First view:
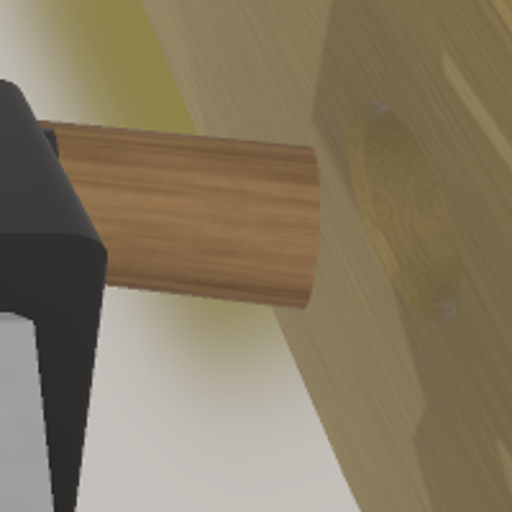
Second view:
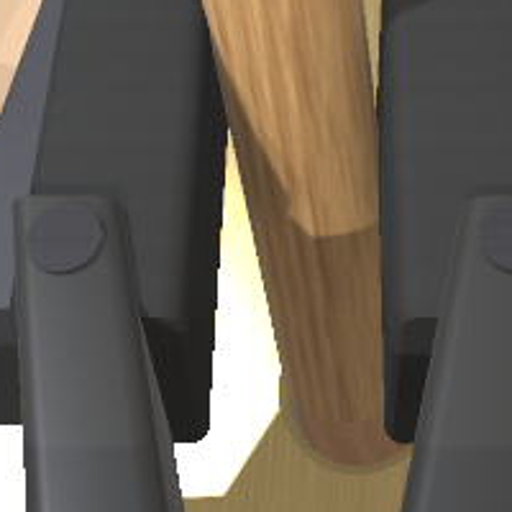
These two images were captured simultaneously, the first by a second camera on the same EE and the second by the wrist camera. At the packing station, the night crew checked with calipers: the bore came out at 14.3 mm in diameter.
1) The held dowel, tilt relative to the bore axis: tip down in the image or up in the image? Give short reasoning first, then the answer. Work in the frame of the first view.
Tip at [305, 227]
10 mm back along its center line: [163, 211]
If it were straight, that would be at [171, 259]
The difference has a component of 48.8 px up in the image
At about 14.18 px/mm, that's 48.8 / 14.18 = 3.4 mm
Its tail end leans asin(3.4 / 10) = 20° that way, so its tip points down in the image
Final answer: Down
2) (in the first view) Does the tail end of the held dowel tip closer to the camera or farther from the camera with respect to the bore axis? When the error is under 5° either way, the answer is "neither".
Farther
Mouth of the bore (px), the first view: [399, 209]
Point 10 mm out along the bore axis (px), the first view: [264, 242]
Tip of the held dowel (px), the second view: [343, 366]
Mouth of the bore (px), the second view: [357, 387]
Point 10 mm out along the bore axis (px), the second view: [344, 366]
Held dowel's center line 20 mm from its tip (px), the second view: [321, 232]
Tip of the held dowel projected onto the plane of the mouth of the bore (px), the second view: [352, 380]
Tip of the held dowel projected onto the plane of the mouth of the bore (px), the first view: [393, 206]
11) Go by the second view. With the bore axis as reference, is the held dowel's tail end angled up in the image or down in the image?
Up
